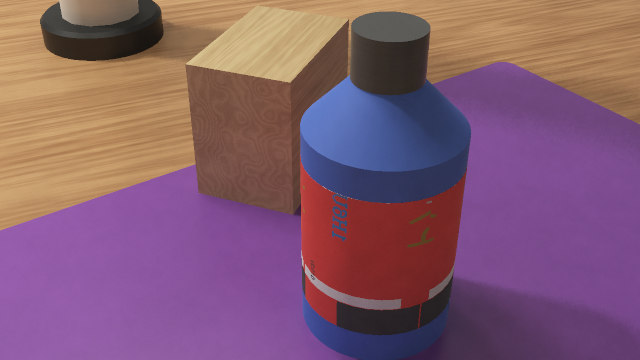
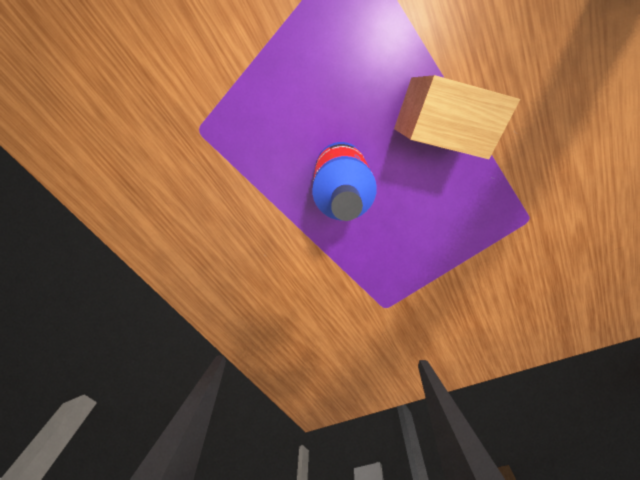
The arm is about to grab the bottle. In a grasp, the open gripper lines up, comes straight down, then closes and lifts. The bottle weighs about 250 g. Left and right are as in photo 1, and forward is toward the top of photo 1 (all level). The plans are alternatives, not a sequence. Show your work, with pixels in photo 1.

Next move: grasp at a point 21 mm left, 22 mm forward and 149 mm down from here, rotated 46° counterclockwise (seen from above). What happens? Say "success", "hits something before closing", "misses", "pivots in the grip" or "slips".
Open fingertips: (309, 9) and (488, 98)
Their height above the table: 126 mm
Way in: clear.
The fingers overlap it by 8 mm from their tips.
Width at the pads: 27 mm
Once gripped, the pads press on it head-on.
Weight: about 250 g
Center of mass: (380, 208), 2 mm horizontally from the middle of where it's gripped
The pads can hold that.
Answer: success

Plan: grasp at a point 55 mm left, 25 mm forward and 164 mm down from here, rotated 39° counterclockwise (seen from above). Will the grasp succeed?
Open fingertips: (240, 39) and (365, 140)
Their height above the table: 111 mm
Way in: clear.
Between the pads: nothing. They close 10 mm to the side of it.
Answer: No.

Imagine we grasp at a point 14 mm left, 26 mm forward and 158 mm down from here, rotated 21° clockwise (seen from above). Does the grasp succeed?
Open fingertips: (347, 125) and (453, 25)
Their height above the table: 116 mm
Way in: clear.
The fingers overlap it by 18 mm from their tips.
Width at the pads: 27 mm
Once gripped, the pads press on it about 5° from head-on.
Weight: about 250 g
Center of mass: (380, 208), 5 mm horizontally from the middle of where it's gripped
The pads can hold that.
Answer: Yes.

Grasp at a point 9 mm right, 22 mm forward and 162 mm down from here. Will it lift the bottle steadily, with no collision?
Open fingertips: (471, 150) and (467, 32)
Their height above the table: 113 mm
Way in: clear.
Between the pads: nothing. They close 13 mm to the side of it.
Answer: No

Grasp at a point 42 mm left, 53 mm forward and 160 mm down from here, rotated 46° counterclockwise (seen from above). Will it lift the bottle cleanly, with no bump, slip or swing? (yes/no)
Open fingertips: (261, 8) and (410, 86)
Their height above the table: 114 mm
Way in: a finger hits the bottle at (414, 39).
Answer: no
